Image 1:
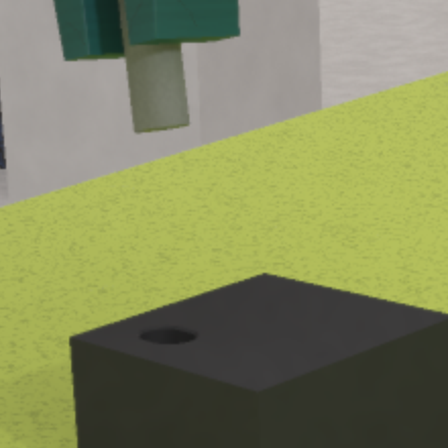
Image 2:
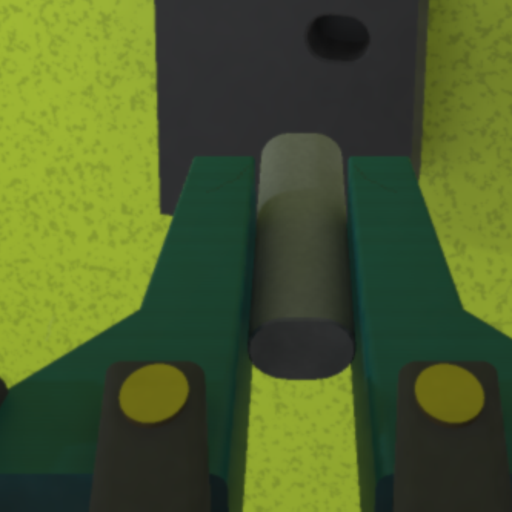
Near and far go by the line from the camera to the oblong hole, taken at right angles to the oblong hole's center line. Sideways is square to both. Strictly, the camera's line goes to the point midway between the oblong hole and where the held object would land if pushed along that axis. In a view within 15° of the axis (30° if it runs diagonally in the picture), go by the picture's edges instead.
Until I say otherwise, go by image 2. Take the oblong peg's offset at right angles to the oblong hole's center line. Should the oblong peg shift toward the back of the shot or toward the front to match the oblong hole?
Toward the front
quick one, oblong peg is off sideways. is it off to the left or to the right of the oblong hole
to the right
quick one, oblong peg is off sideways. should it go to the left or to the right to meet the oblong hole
to the left
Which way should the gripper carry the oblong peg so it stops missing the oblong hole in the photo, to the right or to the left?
It should carry it to the left.
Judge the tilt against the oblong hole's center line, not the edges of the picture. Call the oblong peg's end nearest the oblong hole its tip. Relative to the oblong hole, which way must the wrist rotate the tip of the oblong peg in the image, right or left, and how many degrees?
Right, 14 degrees
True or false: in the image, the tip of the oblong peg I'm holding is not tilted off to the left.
False
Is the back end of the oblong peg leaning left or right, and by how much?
Right, 14°
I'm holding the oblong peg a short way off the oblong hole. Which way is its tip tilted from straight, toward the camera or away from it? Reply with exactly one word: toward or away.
toward
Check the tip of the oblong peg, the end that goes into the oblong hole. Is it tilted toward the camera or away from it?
Toward the camera
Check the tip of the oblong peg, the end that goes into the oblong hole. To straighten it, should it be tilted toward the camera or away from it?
Away from it
